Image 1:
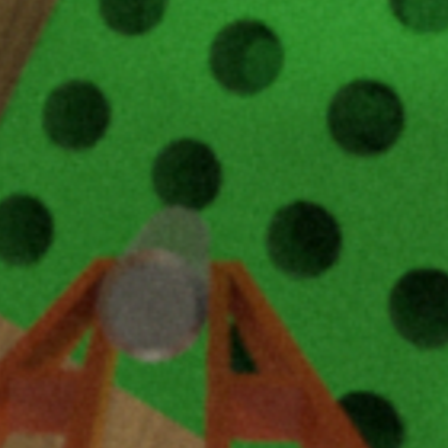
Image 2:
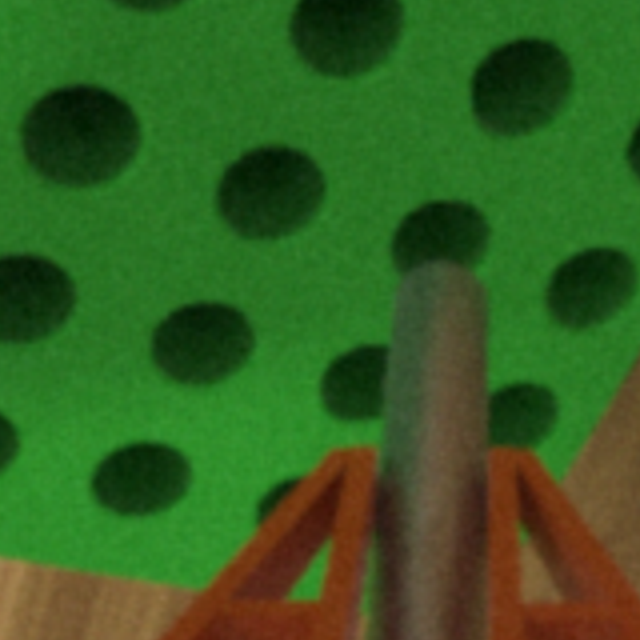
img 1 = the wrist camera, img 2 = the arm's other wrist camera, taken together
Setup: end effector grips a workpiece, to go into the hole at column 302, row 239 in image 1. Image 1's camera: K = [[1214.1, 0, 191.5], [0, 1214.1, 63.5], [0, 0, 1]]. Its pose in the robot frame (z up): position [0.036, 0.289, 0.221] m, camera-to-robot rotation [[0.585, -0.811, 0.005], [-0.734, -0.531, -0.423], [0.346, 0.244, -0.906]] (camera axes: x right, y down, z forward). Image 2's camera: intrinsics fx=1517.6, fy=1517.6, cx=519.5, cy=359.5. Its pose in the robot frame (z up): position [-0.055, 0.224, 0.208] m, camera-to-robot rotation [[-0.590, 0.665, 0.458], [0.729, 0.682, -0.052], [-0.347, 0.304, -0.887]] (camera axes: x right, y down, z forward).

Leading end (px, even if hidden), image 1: [176, 240]
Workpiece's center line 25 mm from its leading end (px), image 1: [169, 258]
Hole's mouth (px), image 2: [273, 196]
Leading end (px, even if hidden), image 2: [441, 295]
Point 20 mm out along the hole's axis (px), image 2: [302, 298]
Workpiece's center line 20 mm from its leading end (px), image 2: [436, 423]
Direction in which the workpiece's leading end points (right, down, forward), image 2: [-0.02, -0.61, 0.79]
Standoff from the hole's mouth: 21 mm
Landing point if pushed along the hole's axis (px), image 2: [398, 190]
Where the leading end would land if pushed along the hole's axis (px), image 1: [214, 229]
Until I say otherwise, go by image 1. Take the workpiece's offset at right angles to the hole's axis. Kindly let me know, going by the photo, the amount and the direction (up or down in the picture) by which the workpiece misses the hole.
Up, 1 mm
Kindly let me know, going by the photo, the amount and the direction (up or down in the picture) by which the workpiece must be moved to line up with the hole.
Down, 1 mm
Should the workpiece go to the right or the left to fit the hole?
It should go to the right.
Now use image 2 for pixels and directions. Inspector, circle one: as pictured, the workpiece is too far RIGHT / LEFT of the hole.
Right
